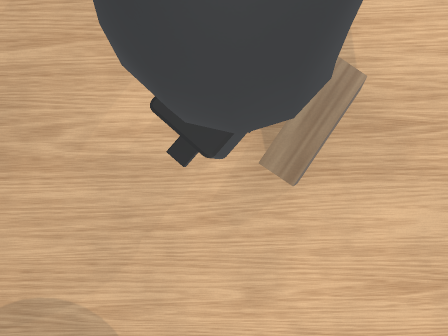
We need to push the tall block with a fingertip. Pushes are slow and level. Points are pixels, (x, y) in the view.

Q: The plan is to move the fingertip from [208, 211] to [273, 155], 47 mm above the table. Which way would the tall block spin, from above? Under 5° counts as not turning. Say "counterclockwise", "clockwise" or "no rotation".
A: no rotation
